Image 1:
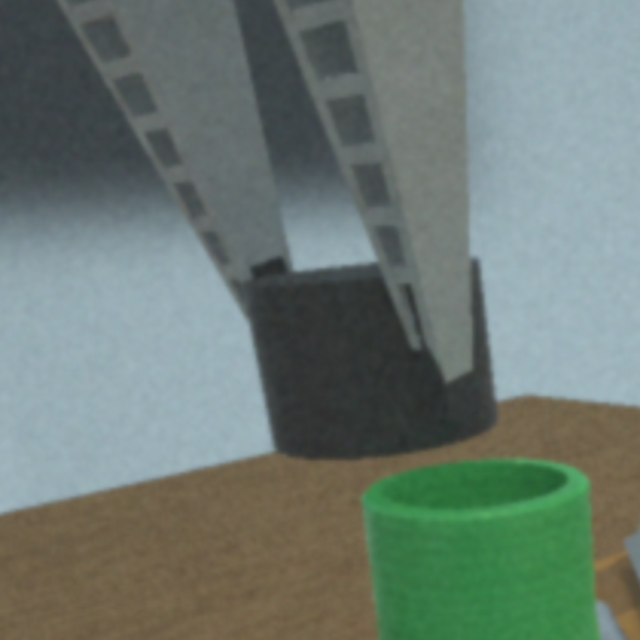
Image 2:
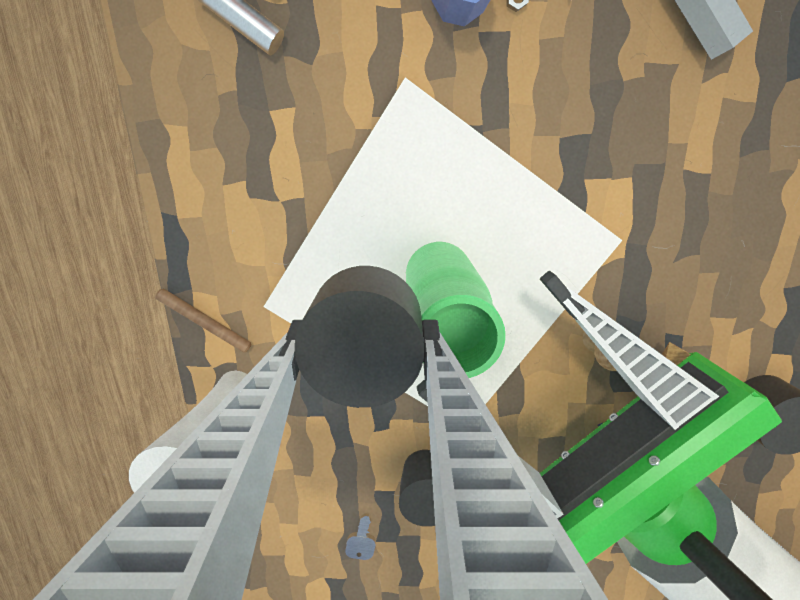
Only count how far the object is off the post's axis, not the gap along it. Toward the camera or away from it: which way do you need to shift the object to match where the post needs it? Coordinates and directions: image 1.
Toward

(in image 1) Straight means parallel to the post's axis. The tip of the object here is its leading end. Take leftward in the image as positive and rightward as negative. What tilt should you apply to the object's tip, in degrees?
2.2°

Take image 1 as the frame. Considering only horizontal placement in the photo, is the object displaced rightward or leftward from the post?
It's displaced leftward.

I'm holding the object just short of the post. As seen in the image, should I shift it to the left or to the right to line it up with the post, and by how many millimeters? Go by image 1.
To the right, 13.4 mm
